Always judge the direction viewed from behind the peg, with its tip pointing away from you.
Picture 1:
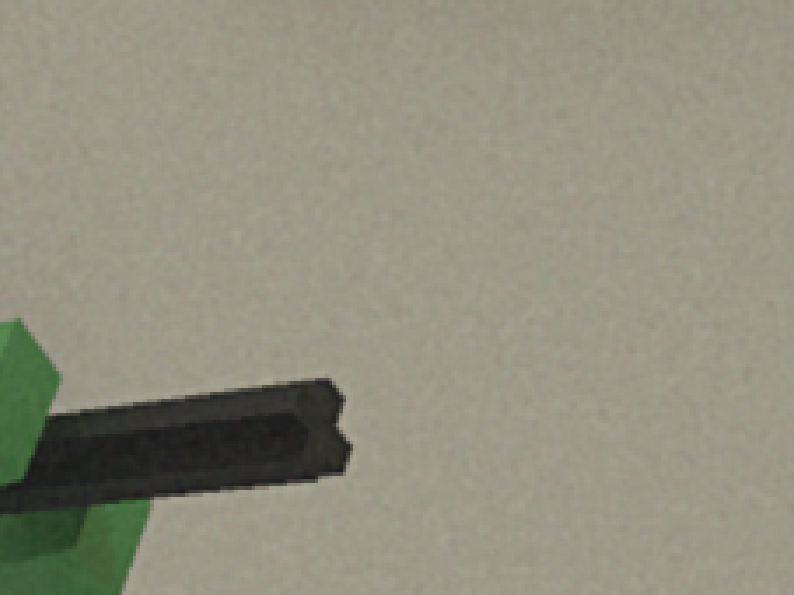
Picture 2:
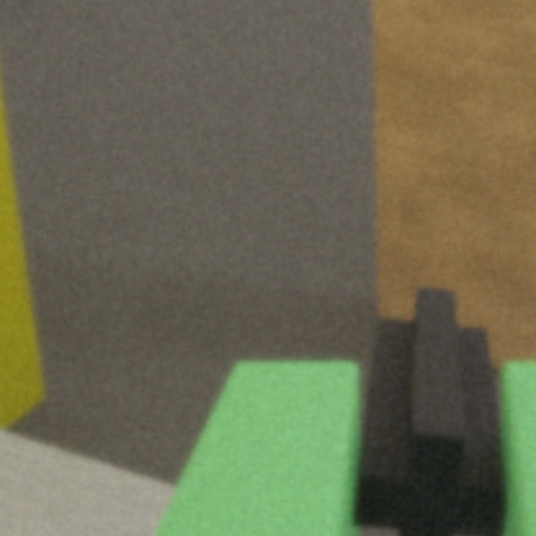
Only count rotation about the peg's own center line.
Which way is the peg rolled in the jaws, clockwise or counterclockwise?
Clockwise
